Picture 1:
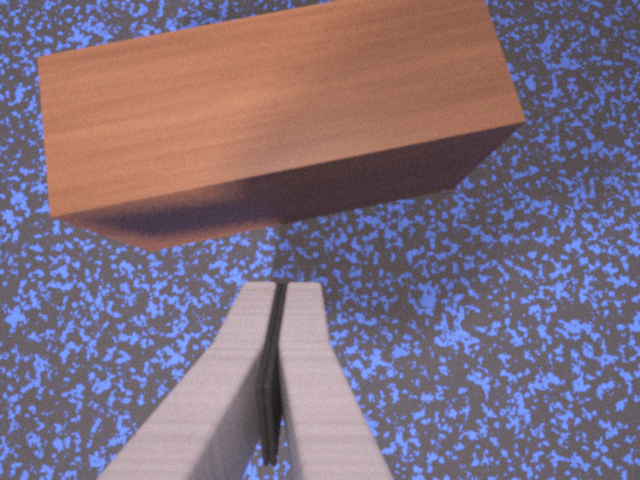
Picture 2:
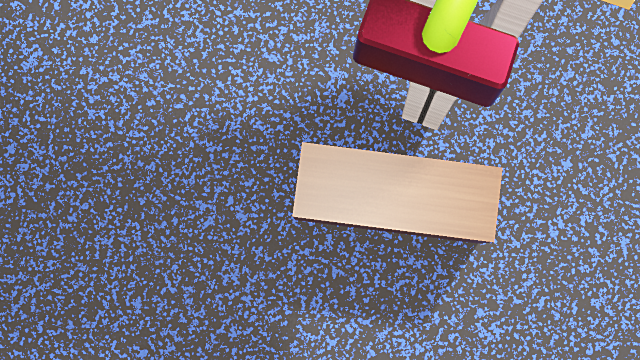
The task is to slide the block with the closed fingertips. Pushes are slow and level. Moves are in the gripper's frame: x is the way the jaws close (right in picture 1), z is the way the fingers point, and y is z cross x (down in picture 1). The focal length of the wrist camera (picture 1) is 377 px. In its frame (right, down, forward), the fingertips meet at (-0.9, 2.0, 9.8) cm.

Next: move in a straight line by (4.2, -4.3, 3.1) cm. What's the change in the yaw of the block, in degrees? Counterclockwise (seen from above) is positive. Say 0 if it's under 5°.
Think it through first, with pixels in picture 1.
The push goes from (283, 316) to (433, 129).
In picture 1, it goes mostly up.
The center of mass is at (286, 135). Projected to the push's height, it's at (288, 147).
The push's line passes right of the center of mass.
Pushing up, right of the center of mass, turns it counterclockwise.
Answer: 22
